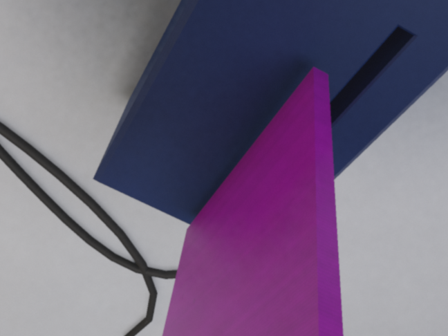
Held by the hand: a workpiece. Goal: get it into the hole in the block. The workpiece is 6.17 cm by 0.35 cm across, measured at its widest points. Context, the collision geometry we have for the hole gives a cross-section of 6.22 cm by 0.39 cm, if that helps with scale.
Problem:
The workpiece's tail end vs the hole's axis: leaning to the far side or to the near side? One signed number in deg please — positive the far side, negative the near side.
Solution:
+1
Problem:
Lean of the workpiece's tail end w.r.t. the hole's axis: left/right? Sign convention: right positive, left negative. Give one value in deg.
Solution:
0
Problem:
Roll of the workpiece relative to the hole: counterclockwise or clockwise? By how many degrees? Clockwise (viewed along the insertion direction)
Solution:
Counterclockwise, 1 deg
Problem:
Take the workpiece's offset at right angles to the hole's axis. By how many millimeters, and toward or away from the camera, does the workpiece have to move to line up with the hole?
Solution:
5 mm toward the camera.
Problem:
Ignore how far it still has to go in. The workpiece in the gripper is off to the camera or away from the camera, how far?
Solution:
Away from the camera, 5 mm.
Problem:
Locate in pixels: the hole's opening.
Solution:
[314, 133]
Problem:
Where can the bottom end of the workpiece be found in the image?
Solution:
[246, 163]
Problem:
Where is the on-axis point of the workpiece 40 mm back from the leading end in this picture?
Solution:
[226, 310]
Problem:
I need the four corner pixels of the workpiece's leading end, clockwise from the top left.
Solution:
[313, 66], [328, 73], [197, 233], [186, 228]
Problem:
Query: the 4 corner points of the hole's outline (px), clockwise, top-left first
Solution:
[398, 27], [414, 36], [253, 209], [241, 203]
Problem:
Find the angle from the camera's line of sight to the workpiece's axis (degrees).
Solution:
43 deg
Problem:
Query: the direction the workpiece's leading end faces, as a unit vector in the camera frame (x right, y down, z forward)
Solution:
[0.18, -0.63, 0.75]
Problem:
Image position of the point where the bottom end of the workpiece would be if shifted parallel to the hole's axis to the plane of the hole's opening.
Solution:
[248, 147]
